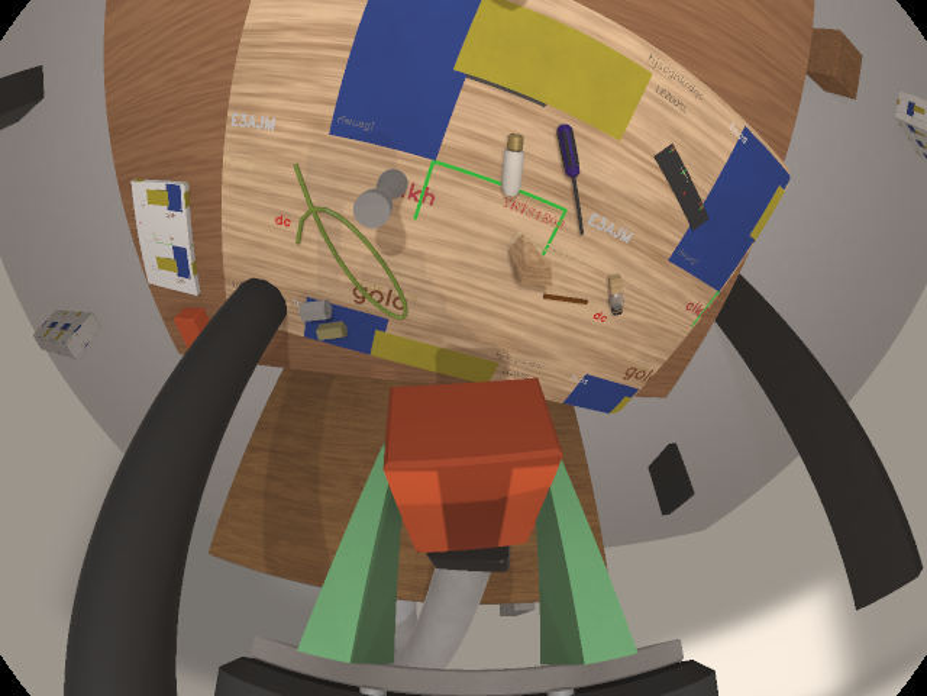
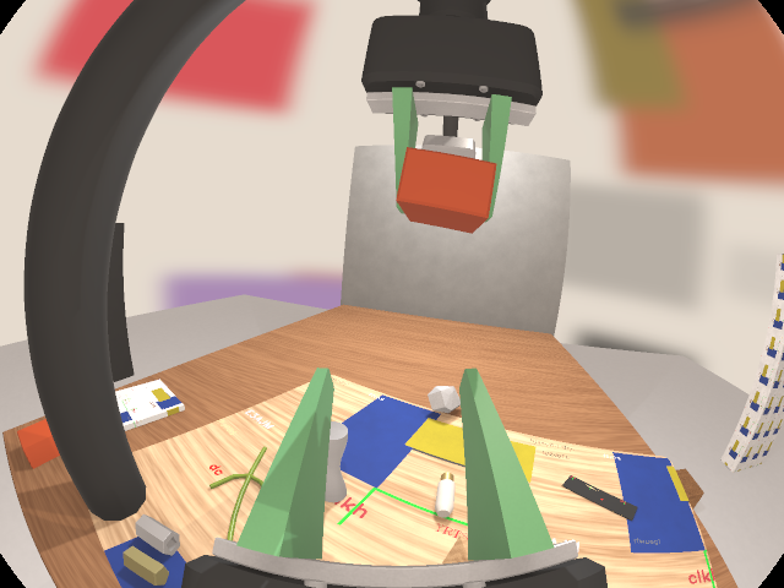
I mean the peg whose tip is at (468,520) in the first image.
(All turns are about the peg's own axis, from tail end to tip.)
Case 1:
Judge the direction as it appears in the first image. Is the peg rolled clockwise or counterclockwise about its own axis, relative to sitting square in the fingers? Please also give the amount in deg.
Counterclockwise, 6°

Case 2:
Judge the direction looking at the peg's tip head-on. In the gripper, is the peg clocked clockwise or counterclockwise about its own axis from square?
Clockwise

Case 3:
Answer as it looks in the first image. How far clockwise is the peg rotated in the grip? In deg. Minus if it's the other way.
-6

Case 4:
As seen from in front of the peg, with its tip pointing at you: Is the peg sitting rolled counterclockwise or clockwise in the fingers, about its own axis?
Clockwise
